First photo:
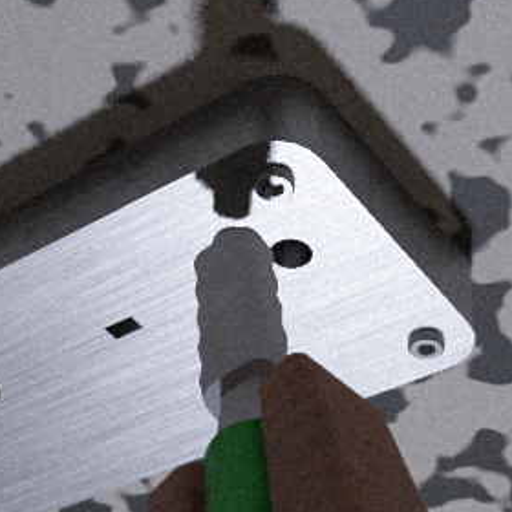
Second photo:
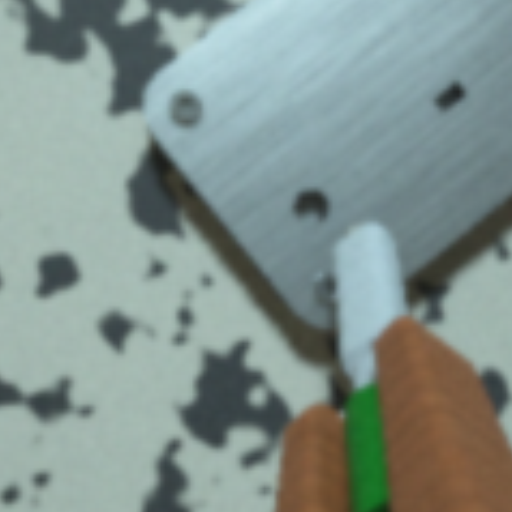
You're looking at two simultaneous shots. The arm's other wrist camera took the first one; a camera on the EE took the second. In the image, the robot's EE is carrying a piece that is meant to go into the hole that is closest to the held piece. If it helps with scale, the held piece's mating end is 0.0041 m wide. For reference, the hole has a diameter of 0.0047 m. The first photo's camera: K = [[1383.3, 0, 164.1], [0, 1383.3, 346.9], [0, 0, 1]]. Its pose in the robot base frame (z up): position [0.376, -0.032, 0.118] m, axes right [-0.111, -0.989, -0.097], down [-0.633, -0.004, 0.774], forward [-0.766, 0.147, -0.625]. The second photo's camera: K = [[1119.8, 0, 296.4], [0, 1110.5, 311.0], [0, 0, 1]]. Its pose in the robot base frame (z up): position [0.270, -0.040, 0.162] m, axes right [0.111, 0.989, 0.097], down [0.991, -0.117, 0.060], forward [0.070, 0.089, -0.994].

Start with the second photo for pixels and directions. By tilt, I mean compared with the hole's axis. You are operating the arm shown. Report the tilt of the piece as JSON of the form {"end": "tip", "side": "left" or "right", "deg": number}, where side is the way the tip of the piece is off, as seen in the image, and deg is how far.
{"end": "tip", "side": "right", "deg": 5.1}
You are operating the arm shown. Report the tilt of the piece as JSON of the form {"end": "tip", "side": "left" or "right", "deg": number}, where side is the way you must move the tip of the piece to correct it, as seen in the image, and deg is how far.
{"end": "tip", "side": "left", "deg": 5.1}
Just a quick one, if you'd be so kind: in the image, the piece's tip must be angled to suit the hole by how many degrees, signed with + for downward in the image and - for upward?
+23.8°
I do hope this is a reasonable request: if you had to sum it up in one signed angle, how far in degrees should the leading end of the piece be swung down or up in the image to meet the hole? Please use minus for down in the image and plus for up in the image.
-23.8°
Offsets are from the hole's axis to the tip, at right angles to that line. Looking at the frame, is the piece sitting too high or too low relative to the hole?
Too low
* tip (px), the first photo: (231, 243)
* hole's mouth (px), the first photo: (290, 253)
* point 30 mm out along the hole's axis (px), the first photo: (278, 488)
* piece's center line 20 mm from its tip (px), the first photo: (241, 329)
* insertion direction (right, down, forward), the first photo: [0.10, -0.77, 0.63]
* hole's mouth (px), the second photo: (311, 207)
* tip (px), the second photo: (362, 236)
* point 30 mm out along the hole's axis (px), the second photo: (342, 197)
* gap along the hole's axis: 2.9 mm
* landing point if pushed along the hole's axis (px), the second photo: (359, 237)
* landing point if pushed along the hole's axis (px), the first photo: (233, 224)
